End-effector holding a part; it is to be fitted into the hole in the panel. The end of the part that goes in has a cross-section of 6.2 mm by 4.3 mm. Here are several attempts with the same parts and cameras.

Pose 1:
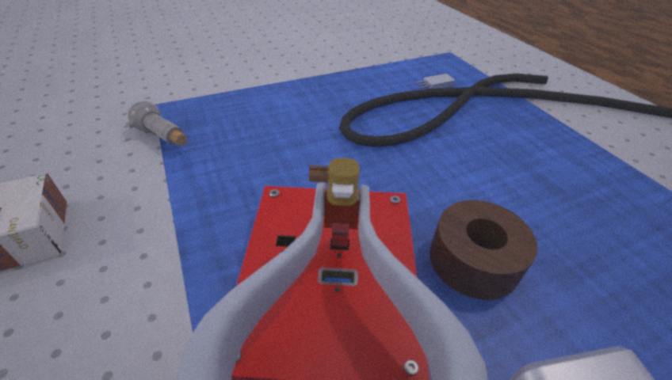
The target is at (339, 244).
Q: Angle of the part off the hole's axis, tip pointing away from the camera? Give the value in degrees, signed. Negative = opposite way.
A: 0

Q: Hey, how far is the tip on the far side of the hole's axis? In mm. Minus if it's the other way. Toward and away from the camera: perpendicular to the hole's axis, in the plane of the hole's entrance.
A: 0.0

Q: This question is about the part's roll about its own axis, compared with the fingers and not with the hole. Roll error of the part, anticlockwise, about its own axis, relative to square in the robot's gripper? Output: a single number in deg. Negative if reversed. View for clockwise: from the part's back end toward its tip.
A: 0

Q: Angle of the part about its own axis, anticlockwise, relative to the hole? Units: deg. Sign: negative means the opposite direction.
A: 0
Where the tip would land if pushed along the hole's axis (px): (339, 244)
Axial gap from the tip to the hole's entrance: 1.2 mm

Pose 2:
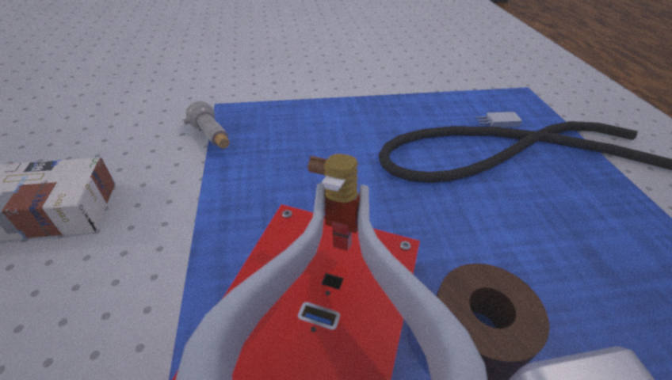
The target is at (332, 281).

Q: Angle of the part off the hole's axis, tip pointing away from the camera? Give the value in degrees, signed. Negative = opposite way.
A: -6

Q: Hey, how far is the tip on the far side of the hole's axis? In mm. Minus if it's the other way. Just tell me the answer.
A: 10.1

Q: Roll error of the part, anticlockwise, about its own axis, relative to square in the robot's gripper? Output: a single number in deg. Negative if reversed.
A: -21

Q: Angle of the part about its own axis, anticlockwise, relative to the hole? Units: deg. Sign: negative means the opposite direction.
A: -5
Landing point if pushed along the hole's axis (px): (341, 260)
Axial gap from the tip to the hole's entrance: 9.7 mm

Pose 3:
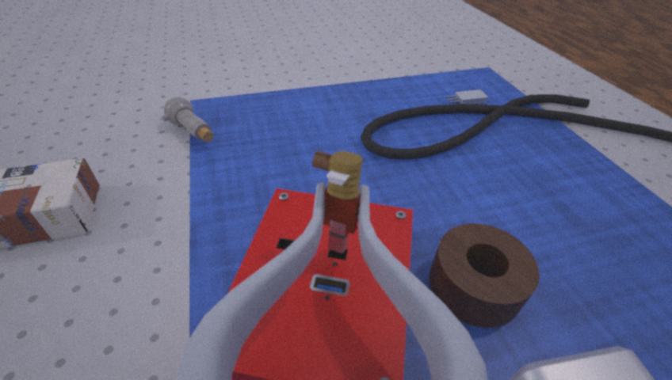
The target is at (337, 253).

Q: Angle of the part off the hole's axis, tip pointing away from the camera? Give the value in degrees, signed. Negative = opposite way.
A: -12

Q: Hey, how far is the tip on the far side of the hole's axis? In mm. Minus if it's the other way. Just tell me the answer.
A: -3.6

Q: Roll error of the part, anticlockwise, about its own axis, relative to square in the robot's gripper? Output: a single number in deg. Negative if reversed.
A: -21

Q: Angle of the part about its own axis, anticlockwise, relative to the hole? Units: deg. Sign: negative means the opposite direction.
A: -13
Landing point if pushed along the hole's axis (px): (336, 260)
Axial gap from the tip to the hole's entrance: 8.1 mm

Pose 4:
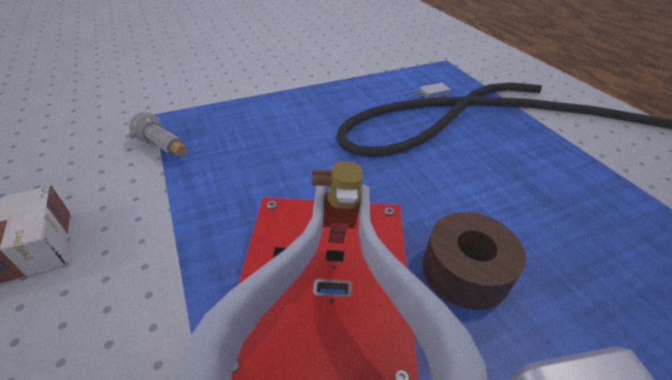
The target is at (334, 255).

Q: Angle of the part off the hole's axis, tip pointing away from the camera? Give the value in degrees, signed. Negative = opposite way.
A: 5

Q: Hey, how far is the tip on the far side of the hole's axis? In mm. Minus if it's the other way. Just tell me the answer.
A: 2.3

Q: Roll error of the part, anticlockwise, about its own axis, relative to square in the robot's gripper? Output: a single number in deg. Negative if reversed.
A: 4

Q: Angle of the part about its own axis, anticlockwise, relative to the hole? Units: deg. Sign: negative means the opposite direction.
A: 4
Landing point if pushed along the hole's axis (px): (335, 251)
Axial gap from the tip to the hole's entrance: 8.1 mm

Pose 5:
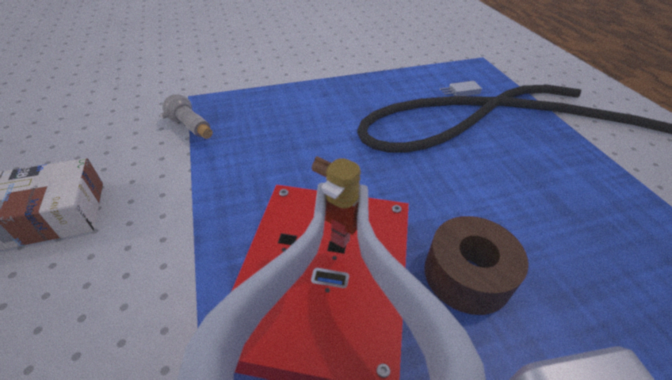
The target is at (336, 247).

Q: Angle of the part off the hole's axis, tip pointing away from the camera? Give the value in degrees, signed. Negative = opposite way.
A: 0

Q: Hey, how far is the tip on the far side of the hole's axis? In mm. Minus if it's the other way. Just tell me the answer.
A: -4.0

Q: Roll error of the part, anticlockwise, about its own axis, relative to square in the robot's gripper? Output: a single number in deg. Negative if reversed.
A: -31

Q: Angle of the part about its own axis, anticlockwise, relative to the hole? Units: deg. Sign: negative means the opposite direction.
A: -24
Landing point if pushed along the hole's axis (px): (339, 255)
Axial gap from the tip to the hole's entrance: 9.8 mm
